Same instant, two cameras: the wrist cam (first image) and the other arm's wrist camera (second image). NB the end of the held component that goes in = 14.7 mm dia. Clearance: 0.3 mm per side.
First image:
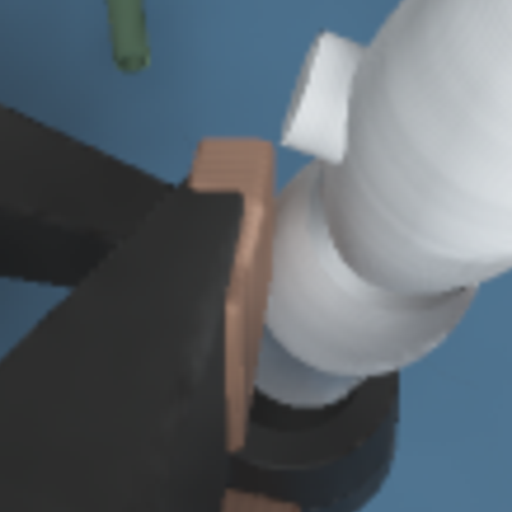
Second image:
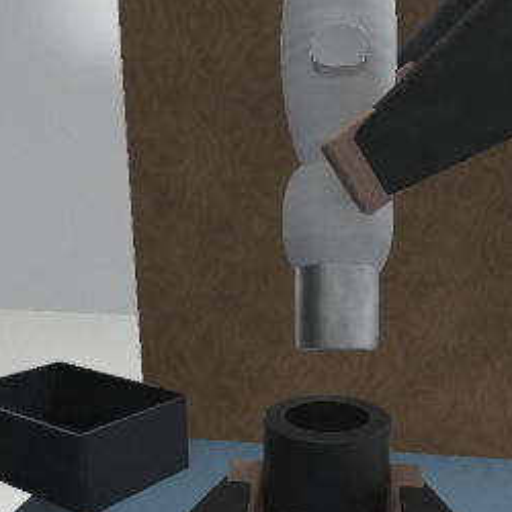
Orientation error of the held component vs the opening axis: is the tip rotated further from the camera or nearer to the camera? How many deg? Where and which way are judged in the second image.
18 degrees nearer
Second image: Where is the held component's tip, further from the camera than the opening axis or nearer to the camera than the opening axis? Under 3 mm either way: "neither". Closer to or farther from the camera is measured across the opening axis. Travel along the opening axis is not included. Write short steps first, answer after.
The second image: tip at [336, 349], opening at [326, 415]
The first image: tip at [300, 337], opening at [291, 363]
Let g be the gap along the axis, d the offset away from the second image's camera, and s the offset to the right in the second image
s ≈ 1.4 mm
In the second image it looks 11.9 mm out along the axis: 0.93 g + 0.36 d = 11.9
In the first image it looks 1.2 mm across the axis (right is positive): 0.93 d - 0.38 s = 1.2
Solving: g = 12.1 mm, d = 1.9 mm
=> neither
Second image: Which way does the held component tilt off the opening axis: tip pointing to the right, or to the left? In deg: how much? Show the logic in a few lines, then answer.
Tip at [336, 349]
50 mm back along its center line: [338, 63]
If it were straight, that would be at [346, 35]
The difference has a component of 7.3 px to the left
At about 6.09 px/mm, that's 7.3 / 6.09 = 1.2 mm
Its tail end leans asin(1.2 / 50) = 1° that way, so its tip points to the right
=> 1 degree right
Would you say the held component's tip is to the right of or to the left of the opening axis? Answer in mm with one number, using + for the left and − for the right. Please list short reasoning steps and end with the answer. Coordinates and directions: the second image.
Tip at [336, 349], opening at [326, 415]
Gap along the axis ≈ 12.0 mm
Pushed straight in, it lands at [334, 412]
Its miss has a component of 7.8 px to the right
Scale that way ≈ 5.47 px/mm
Offset = 7.8 / 5.47 = 1.4 mm
=> -1.4
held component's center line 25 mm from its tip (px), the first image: [374, 249]
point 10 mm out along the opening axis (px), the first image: [287, 328]
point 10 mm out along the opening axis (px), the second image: [328, 363]
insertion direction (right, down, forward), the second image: [-0.02, 0.94, 0.35]
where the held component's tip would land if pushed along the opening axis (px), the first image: [304, 379]
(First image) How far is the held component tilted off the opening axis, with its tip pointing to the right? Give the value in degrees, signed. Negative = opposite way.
-17
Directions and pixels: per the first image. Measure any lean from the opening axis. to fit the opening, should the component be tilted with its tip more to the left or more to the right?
right
